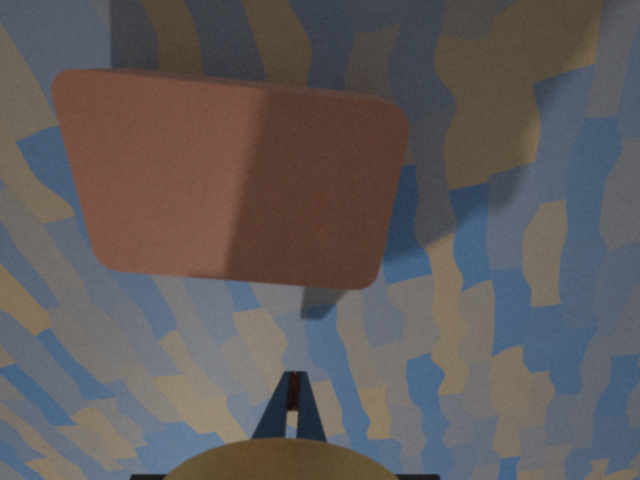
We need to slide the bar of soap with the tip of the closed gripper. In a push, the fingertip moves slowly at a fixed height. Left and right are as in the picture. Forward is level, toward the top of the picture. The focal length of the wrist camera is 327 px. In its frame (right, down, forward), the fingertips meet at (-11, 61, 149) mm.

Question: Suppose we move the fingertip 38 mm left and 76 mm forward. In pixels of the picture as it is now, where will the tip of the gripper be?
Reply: (178, 221)

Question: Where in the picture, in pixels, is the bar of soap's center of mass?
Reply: (246, 183)

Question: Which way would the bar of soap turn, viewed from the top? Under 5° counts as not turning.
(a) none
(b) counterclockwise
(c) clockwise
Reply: c
